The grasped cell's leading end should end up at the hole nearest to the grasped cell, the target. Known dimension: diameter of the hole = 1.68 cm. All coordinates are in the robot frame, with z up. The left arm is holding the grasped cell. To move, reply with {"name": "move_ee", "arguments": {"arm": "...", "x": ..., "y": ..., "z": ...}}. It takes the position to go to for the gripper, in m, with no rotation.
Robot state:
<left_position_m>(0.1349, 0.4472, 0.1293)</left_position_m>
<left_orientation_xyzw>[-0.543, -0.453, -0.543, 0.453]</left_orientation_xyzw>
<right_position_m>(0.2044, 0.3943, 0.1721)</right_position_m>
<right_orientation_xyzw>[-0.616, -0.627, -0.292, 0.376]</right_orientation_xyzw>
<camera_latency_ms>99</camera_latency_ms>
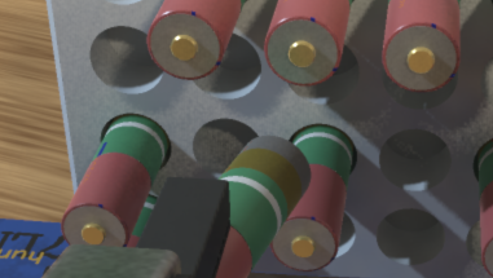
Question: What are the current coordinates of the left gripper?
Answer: (0.1349, 0.4472, 0.1293)
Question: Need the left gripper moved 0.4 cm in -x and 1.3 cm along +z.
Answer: {"name": "move_ee", "arguments": {"arm": "left", "x": 0.1309, "y": 0.4472, "z": 0.1423}}
